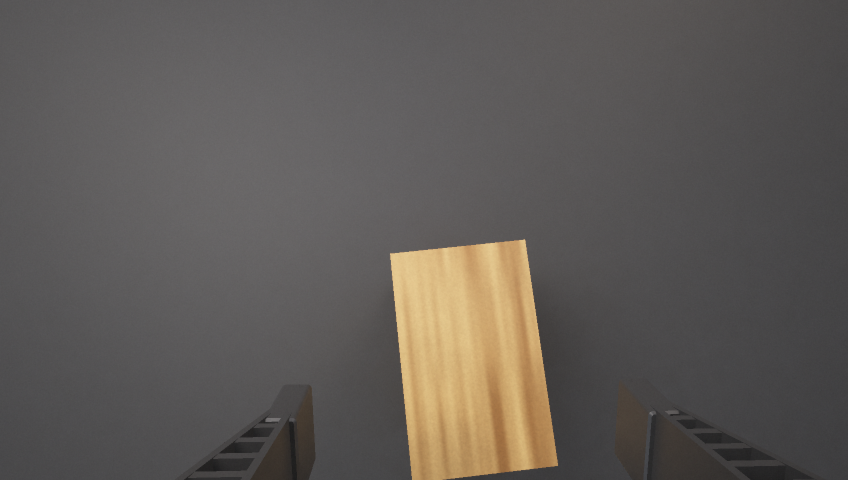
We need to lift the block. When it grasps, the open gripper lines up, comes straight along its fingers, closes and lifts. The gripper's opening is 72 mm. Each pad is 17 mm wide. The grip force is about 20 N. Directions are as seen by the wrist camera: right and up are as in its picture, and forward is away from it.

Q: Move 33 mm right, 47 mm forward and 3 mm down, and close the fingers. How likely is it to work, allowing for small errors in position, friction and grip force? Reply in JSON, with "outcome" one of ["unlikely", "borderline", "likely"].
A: {"outcome": "unlikely"}

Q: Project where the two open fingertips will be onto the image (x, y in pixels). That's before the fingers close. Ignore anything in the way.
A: (444, 378) and (658, 374)

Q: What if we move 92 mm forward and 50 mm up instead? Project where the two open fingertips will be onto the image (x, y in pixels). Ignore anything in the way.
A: (363, 224) and (530, 222)

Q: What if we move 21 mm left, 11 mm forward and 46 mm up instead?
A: (243, 230) and (519, 226)
